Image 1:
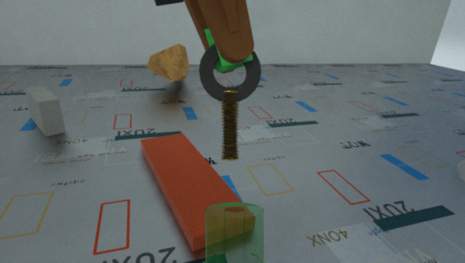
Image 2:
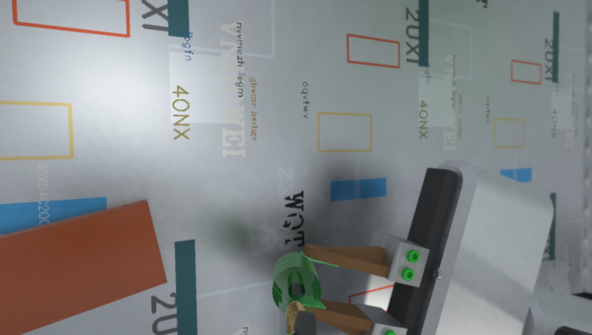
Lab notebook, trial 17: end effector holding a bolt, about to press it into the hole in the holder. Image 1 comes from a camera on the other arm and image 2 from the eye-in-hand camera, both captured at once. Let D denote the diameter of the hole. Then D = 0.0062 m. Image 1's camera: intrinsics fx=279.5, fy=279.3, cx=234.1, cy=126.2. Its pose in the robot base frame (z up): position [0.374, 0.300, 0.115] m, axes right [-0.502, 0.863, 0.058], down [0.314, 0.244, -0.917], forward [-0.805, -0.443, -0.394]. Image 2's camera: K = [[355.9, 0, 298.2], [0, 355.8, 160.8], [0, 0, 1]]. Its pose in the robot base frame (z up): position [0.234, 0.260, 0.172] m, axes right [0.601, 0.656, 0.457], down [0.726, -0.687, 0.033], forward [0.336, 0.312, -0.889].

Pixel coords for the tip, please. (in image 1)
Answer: [230, 160]

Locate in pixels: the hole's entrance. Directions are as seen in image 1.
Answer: [234, 209]

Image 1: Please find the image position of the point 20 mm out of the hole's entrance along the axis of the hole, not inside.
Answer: [234, 144]

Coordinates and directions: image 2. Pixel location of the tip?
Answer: [295, 310]

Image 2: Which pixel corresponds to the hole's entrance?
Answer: [296, 291]

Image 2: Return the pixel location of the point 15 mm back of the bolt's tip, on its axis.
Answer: [297, 330]

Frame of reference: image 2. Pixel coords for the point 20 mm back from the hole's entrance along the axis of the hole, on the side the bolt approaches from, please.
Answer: [299, 312]

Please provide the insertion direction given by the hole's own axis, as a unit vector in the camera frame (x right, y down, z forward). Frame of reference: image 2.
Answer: [-0.05, 0.04, 1.00]

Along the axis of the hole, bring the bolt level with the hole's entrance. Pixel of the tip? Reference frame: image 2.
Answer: [294, 294]

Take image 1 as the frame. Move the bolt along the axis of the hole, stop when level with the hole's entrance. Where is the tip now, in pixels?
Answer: [230, 208]

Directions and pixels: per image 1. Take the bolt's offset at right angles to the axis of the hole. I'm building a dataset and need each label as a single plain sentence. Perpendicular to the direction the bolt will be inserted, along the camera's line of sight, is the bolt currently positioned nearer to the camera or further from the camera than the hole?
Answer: It is positioned further from the camera.

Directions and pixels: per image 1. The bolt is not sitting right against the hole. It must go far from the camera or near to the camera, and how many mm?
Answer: Near to the camera, by 0.6 mm.

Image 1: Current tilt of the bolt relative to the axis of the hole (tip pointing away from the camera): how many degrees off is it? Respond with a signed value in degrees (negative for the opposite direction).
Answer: 0

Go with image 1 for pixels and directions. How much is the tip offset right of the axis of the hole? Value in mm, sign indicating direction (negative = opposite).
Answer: -1.4

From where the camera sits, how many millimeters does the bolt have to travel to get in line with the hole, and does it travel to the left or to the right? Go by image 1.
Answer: 1.4 mm, to the right
